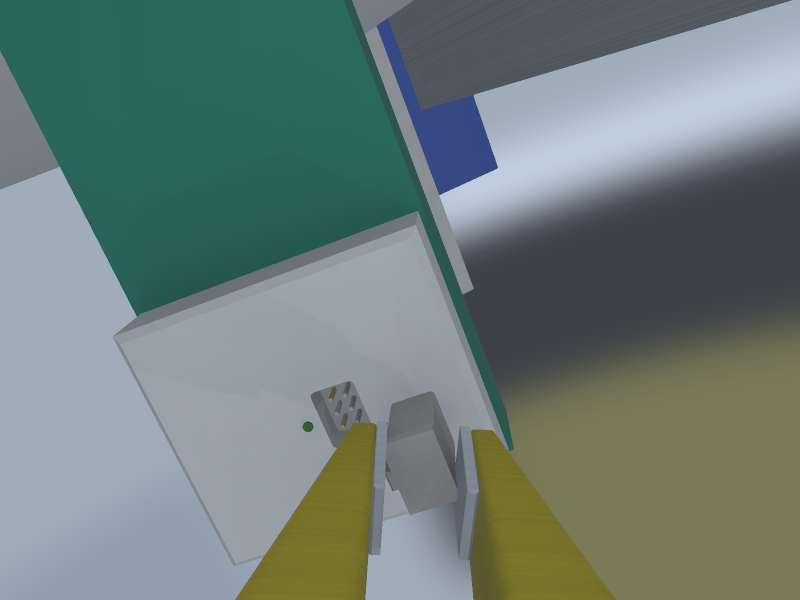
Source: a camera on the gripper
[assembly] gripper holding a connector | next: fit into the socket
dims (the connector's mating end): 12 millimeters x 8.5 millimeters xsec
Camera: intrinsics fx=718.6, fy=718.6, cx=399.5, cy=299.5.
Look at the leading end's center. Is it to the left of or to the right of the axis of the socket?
Right
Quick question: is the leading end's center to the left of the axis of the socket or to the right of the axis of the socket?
Right
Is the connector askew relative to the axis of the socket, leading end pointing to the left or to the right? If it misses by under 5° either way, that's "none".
none
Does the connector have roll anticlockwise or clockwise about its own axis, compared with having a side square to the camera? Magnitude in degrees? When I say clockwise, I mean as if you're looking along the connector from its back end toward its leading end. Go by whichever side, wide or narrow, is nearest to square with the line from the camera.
Anticlockwise, 23°
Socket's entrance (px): (342, 414)
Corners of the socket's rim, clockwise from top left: (308, 394), (352, 379), (376, 435), (334, 449)
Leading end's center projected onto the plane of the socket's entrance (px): (423, 417)
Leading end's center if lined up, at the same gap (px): (340, 421)
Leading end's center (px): (422, 424)
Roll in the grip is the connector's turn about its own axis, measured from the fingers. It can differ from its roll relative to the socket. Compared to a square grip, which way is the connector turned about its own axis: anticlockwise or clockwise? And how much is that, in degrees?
Anticlockwise, 25°
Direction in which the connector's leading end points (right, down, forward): [0.05, -0.30, 0.95]
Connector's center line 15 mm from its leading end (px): (421, 467)
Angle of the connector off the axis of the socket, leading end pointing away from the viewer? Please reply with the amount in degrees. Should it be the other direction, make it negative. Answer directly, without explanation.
0
